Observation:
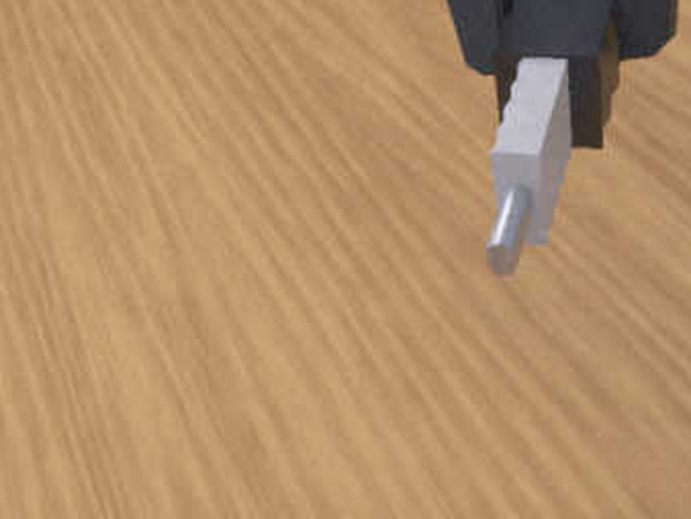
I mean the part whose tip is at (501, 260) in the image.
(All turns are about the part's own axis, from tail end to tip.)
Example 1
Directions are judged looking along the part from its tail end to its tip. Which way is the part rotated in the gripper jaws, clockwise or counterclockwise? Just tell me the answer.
Counterclockwise

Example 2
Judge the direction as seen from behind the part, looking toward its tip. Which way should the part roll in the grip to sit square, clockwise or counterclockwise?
Clockwise

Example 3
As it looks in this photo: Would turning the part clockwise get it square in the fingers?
No

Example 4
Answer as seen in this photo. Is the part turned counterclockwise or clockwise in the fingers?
Clockwise
